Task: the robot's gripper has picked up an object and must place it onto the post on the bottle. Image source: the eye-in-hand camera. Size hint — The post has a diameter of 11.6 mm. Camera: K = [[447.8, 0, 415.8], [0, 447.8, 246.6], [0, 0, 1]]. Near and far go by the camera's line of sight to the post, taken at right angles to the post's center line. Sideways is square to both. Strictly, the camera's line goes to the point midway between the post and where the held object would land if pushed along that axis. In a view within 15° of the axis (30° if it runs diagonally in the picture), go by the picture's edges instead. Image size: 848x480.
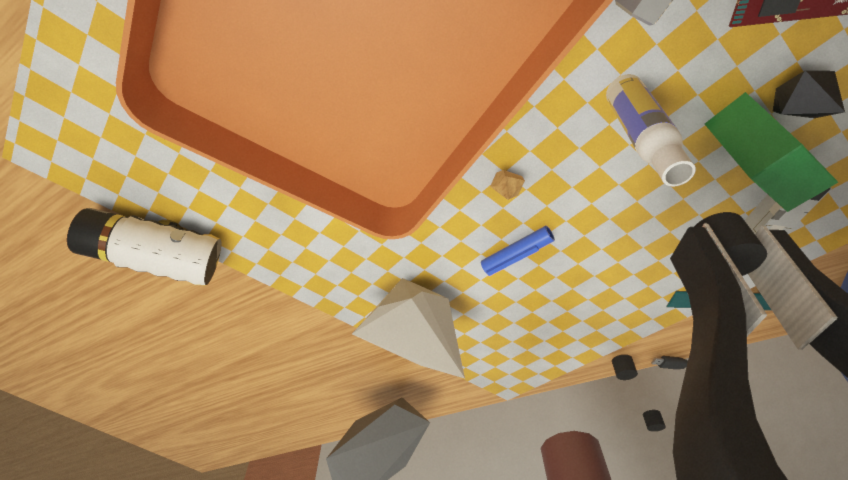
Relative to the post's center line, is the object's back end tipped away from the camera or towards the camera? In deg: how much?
Away, 1°
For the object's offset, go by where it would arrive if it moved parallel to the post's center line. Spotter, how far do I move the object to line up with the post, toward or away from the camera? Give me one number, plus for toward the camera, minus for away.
+6 mm
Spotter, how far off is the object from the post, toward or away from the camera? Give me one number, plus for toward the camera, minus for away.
-6 mm
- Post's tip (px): (678, 174)
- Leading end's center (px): (715, 230)
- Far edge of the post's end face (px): (684, 183)
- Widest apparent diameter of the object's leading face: 58 px
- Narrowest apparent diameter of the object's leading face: 31 px
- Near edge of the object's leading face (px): (706, 216)
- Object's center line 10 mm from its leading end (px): (729, 251)
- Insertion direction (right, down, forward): [0.04, -0.70, 0.71]
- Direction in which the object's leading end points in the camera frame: [0.02, -0.71, 0.70]
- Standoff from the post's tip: 27 mm
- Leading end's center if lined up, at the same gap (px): (709, 221)
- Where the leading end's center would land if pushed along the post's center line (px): (684, 183)
